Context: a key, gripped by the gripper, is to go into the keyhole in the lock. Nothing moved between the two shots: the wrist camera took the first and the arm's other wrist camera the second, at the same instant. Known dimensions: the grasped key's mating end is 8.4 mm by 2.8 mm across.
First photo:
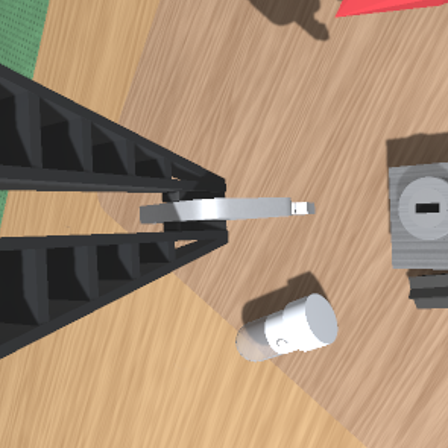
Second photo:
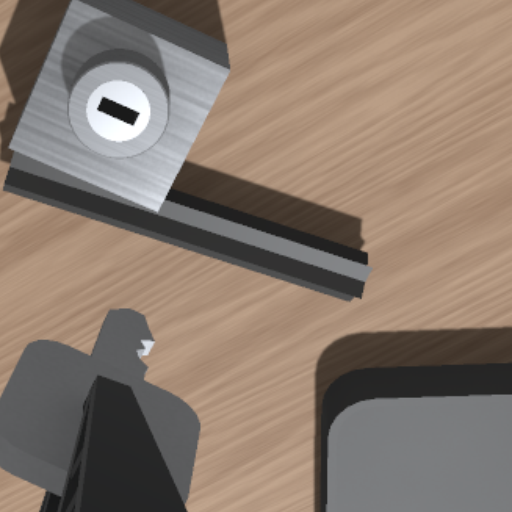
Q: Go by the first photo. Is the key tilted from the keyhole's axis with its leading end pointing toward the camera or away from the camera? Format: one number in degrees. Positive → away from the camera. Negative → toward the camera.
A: -7
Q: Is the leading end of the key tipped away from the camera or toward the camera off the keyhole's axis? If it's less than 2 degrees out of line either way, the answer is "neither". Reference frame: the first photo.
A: Toward
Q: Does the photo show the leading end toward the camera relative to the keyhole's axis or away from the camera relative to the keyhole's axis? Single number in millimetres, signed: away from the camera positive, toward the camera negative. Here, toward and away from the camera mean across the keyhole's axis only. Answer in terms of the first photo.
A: -7
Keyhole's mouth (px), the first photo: (427, 208)
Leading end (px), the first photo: (310, 208)
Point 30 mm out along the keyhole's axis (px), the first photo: (389, 208)
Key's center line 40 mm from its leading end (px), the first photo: (185, 211)
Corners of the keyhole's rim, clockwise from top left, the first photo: (415, 203), (439, 202), (439, 212), (415, 213)
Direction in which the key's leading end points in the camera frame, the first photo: [0.74, -0.04, 0.67]
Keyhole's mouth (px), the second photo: (118, 111)
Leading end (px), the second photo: (133, 318)
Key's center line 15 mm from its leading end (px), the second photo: (118, 366)
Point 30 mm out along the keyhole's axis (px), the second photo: (111, 160)
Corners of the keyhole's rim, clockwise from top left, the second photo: (102, 96), (139, 112), (133, 126), (96, 109)
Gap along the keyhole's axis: 88 mm
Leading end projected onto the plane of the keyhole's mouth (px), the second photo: (147, 125)
